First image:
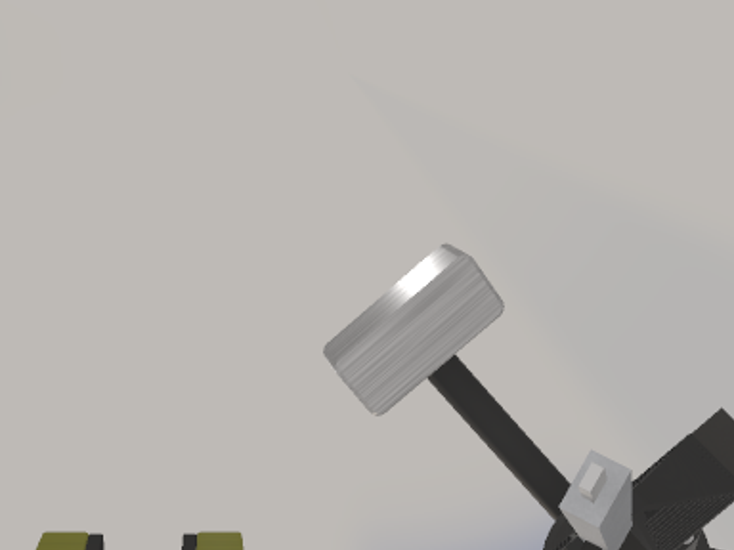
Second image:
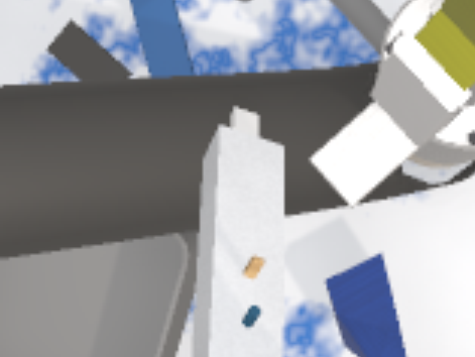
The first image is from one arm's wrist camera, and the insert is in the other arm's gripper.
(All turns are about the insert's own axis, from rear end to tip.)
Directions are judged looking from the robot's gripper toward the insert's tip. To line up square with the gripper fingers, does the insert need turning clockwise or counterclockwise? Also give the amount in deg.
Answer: counterclockwise, 20°
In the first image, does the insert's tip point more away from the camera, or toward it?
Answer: toward
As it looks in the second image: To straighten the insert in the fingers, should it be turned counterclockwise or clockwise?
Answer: counterclockwise
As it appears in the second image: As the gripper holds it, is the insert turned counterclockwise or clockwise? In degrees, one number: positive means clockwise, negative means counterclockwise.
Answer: 20
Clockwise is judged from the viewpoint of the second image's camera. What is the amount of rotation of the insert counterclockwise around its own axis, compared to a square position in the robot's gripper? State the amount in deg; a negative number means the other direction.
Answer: -20
